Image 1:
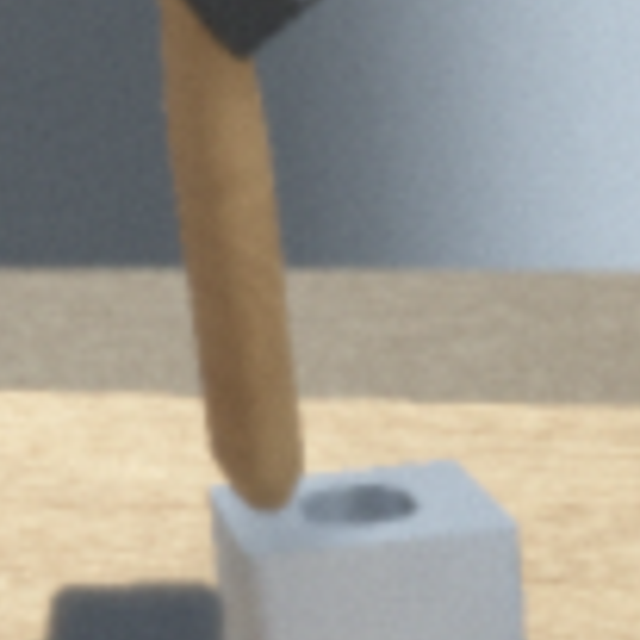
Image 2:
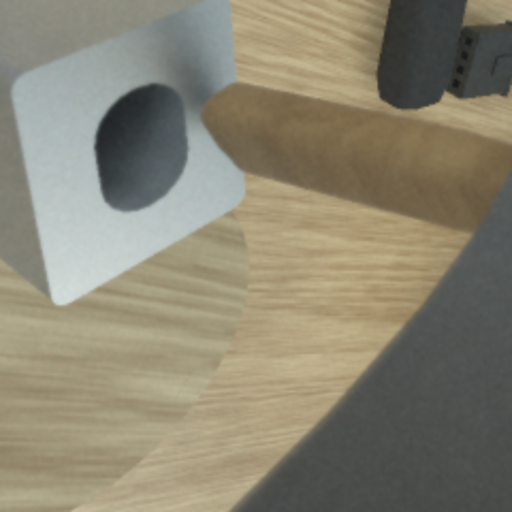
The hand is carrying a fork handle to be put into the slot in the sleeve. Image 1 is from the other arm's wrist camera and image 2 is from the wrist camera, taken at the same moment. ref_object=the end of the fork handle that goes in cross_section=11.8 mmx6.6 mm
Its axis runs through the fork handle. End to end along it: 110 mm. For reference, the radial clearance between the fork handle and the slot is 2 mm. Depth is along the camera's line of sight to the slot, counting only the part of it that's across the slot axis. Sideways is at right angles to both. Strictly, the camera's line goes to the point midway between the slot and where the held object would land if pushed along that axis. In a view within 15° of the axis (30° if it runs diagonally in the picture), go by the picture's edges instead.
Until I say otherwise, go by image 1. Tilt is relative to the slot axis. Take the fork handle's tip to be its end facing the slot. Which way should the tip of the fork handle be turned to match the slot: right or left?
Left
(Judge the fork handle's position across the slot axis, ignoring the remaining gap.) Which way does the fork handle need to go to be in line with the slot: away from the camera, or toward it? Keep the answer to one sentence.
It needs to go away from the camera.
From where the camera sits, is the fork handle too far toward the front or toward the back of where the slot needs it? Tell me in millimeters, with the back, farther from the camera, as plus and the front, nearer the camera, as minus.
-1 mm
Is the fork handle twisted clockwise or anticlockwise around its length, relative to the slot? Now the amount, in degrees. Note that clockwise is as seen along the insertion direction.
17° anticlockwise
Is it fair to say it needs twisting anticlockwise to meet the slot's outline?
No
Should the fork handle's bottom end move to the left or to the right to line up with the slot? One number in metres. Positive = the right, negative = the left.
+0.009
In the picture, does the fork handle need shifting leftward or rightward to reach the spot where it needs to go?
It needs shifting rightward.
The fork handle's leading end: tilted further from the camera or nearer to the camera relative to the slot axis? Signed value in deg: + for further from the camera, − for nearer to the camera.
+15
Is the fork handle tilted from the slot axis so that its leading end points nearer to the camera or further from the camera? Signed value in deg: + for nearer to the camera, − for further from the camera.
-15
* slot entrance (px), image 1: [356, 505]
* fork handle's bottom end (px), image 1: [262, 496]
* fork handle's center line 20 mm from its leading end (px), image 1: [237, 299]
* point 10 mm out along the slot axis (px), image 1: [348, 399]
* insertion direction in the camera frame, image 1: [0.10, 0.98, 0.17]
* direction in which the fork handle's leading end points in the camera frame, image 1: [0.14, 0.90, 0.41]
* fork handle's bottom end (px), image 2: [221, 122]
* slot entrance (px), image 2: [143, 148]
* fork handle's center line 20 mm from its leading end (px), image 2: [348, 153]
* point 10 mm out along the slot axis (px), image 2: [202, 188]
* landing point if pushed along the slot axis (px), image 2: [211, 116]
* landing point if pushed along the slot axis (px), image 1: [263, 514]
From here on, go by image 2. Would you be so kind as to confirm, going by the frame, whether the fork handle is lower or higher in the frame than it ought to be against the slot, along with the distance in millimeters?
Higher, 7 mm
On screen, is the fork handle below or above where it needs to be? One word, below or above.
above
